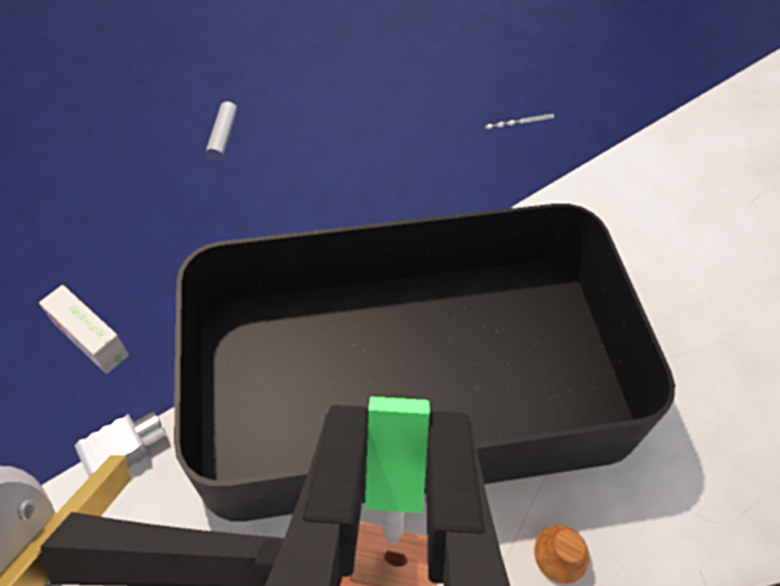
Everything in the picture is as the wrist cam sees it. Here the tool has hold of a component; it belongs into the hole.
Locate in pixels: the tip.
[392, 541]
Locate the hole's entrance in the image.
[395, 557]
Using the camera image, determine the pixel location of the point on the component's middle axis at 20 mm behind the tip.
[396, 460]
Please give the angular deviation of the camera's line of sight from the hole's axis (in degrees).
50
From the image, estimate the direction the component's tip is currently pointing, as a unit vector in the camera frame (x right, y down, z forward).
[-0.04, 0.96, 0.27]
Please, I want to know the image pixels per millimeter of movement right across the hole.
4.7
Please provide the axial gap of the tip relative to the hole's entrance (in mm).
2
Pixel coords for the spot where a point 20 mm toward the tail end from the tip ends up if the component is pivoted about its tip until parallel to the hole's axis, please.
[413, 463]
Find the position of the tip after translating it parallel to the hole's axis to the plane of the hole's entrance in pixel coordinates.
[390, 547]
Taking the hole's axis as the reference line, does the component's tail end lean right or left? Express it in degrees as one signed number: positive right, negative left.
-11
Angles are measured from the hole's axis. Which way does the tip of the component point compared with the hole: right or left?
Right
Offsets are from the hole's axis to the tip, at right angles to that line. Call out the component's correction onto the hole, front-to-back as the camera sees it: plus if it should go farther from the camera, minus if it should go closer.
-2 mm
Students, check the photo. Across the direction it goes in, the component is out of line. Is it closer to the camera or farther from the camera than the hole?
Farther
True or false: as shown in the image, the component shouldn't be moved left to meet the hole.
True
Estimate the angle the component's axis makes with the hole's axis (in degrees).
11
